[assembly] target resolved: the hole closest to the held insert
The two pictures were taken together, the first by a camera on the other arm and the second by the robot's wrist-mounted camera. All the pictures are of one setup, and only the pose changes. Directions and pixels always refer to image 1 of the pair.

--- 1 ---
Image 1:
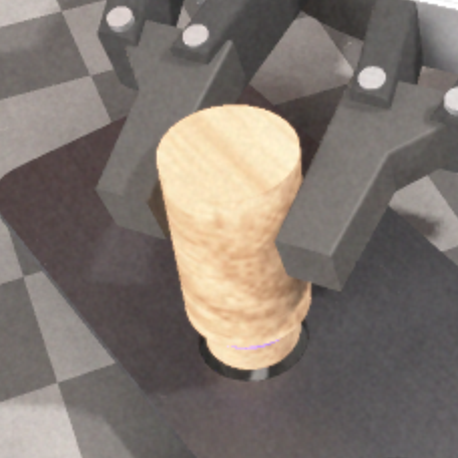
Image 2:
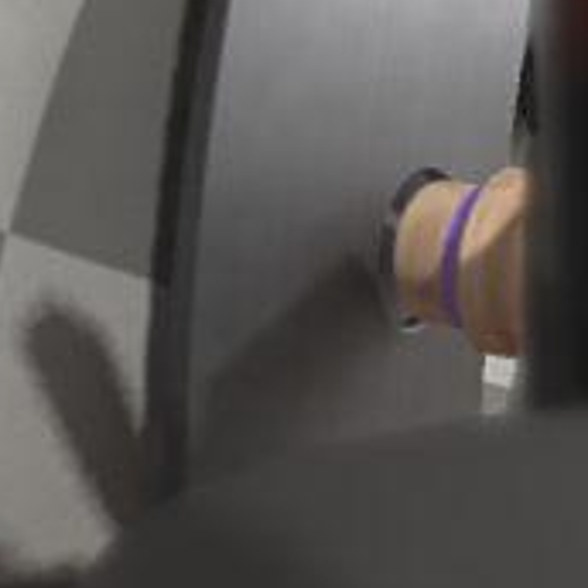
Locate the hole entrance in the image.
(253, 336)

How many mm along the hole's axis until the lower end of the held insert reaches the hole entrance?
1 mm

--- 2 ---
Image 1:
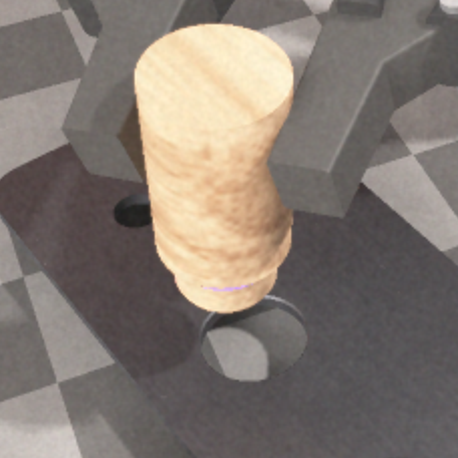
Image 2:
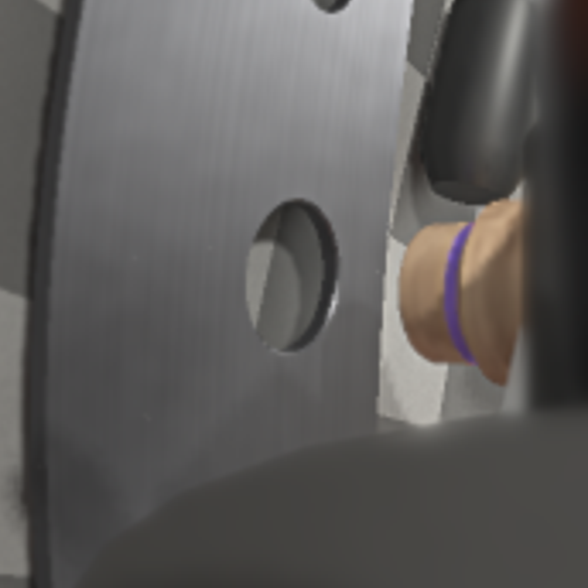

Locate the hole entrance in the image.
(253, 336)

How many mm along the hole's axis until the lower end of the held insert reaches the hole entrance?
20 mm
